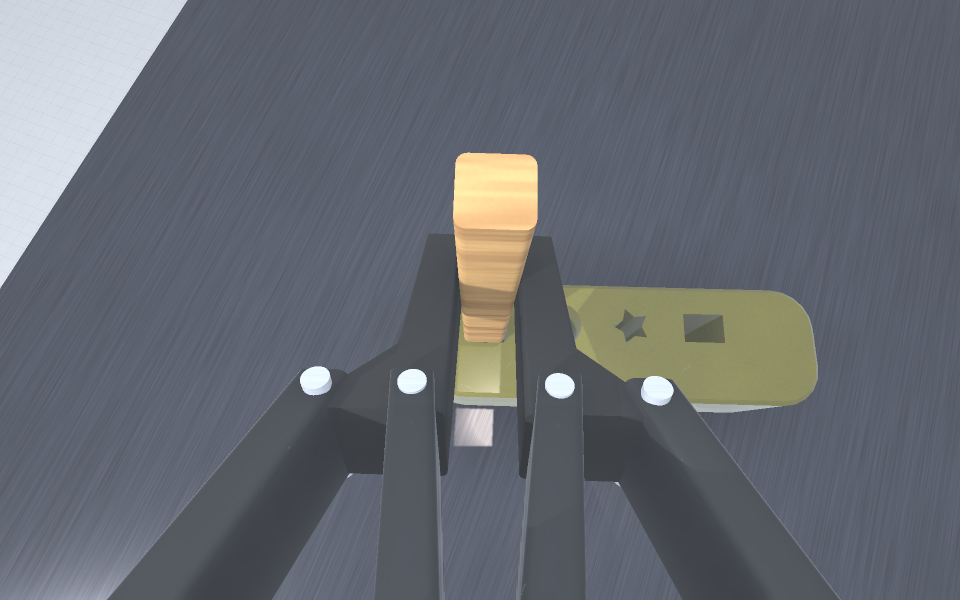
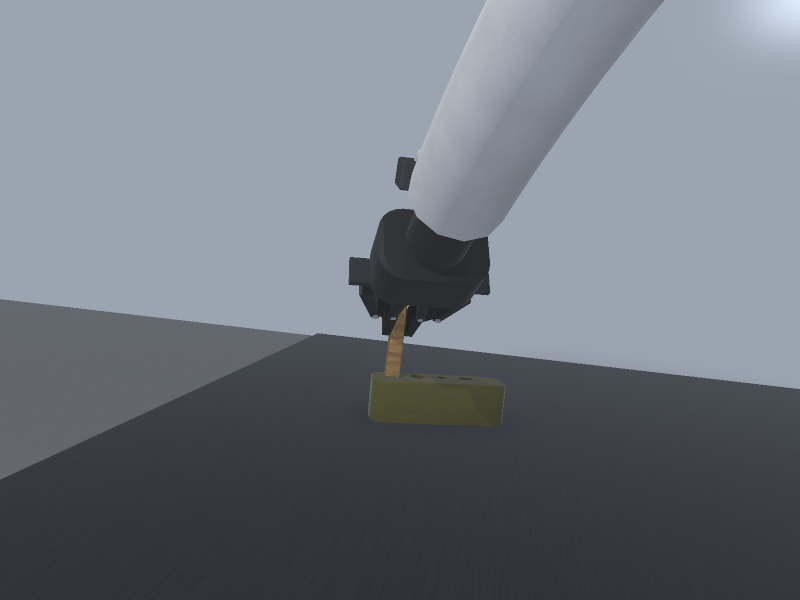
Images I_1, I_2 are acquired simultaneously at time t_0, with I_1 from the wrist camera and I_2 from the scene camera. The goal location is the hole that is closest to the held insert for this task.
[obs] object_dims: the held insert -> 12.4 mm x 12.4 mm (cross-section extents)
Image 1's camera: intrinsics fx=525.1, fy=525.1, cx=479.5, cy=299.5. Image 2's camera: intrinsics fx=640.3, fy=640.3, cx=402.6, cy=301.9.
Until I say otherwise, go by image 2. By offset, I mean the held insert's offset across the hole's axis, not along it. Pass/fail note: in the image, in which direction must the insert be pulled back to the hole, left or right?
Right
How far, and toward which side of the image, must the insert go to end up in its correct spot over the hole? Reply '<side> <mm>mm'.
right 1mm
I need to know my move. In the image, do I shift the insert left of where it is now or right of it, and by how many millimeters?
Right of it, 1 mm
